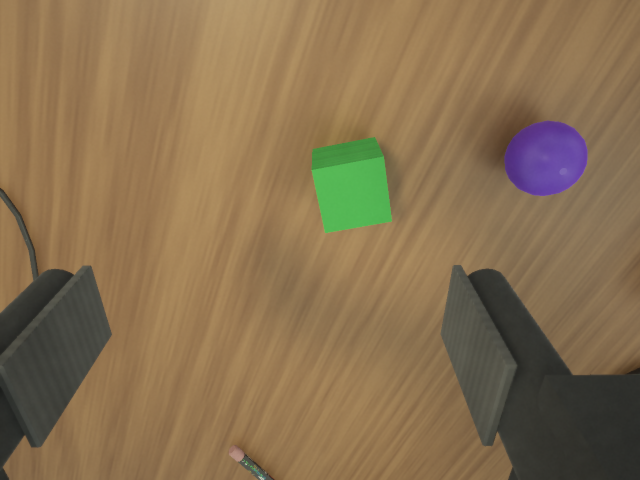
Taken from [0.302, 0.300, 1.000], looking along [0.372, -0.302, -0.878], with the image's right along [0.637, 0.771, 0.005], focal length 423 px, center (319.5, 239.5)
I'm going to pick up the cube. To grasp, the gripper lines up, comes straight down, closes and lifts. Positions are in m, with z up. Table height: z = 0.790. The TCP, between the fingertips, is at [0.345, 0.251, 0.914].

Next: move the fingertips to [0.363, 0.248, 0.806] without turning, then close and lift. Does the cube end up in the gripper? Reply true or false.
true
